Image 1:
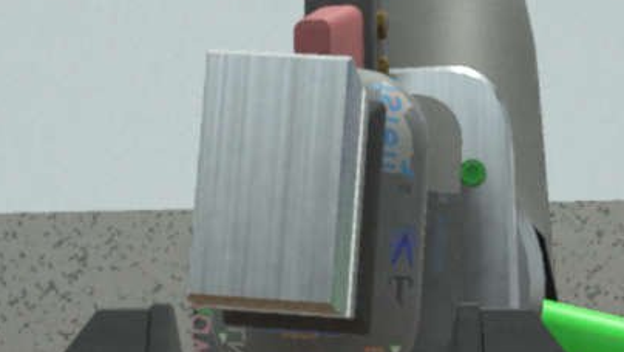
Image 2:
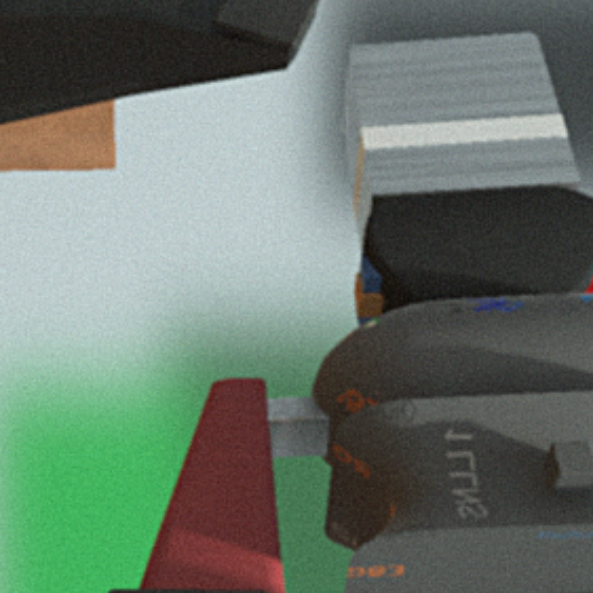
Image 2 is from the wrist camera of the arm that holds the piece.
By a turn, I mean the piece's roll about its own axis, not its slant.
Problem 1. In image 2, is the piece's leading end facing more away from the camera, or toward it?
Away
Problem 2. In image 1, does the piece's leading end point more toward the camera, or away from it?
Toward
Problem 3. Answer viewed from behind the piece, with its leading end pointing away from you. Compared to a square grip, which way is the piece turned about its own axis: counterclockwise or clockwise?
Counterclockwise
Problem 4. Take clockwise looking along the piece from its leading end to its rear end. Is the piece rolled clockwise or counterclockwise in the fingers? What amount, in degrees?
5 degrees clockwise
